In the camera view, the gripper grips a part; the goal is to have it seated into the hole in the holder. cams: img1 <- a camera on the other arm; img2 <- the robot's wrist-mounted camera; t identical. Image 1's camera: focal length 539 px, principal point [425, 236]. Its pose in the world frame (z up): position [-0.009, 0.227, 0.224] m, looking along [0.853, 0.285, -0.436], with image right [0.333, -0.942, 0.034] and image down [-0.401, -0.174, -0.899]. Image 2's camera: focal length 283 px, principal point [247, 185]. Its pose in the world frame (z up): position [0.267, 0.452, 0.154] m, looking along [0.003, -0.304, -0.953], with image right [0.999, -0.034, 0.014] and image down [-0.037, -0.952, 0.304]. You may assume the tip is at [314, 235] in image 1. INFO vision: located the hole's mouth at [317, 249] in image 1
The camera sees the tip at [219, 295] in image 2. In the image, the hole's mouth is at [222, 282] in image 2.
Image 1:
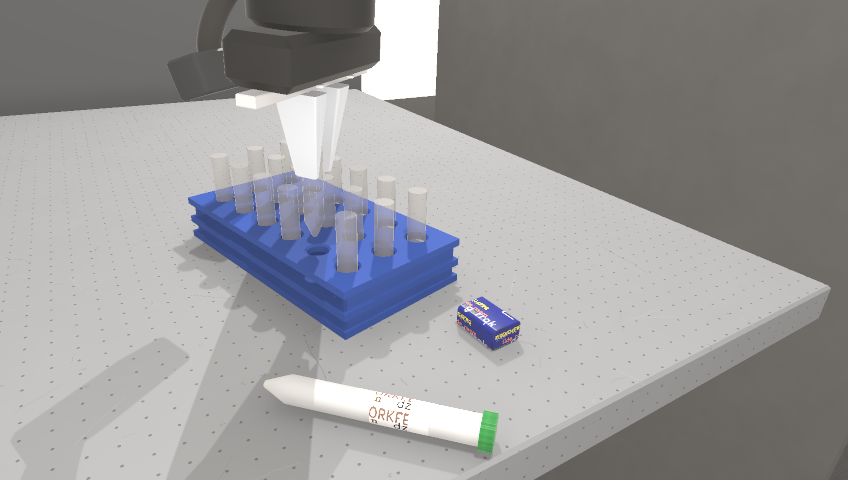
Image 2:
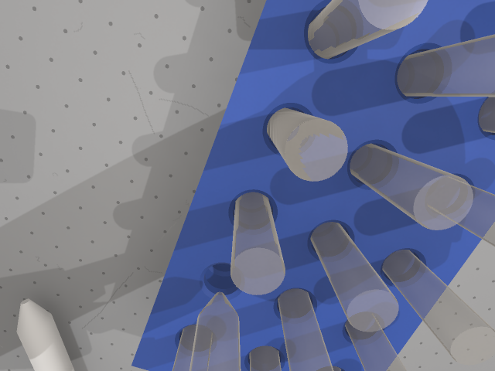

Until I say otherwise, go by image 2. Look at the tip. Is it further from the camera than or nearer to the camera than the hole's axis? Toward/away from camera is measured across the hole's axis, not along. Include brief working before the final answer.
Image 2: tip at [219, 295], hole at [222, 282]
Image 1: tip at [314, 235], hole at [317, 249]
Let g be the gap along the axis, d the offset away from image 2's camera, and s the offset to the right in image 2
s ≈ -0.3 mm
In image 2 it looks 4.4 mm out along the axis: 0.6 g + 0.8 d = 4.4
In image 1 it looks 8.7 mm out along the axis: 0.89 g - 0.29 d + 0.35 s = 8.7
Solving: g = 9.4 mm, d = -1.5 mm
=> nearer
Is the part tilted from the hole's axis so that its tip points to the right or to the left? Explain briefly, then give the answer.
Tip at [219, 295]
20 mm back along its center line: [216, 346]
If it were straight, that would be at [213, 346]
The difference has a component of 2.9 px to the right
At about 3.77 px/mm, that's 2.9 / 3.77 = 0.8 mm
Its back end leans asin(0.8 / 20) = 2° that way, so its tip points to the left
=> left
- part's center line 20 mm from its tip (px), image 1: [313, 206]
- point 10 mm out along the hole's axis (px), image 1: [317, 235]
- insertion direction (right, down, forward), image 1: [-0.03, 0.90, 0.44]
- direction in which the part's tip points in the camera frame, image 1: [-0.05, 0.91, 0.40]
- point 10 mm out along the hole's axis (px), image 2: [220, 301]
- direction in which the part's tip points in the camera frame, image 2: [-0.05, -0.30, 0.95]
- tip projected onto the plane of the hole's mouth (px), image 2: [221, 278]
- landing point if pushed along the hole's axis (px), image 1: [315, 249]
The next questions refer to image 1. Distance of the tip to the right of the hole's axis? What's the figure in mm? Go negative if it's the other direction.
-1.4
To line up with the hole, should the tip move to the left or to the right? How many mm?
1.4 mm right
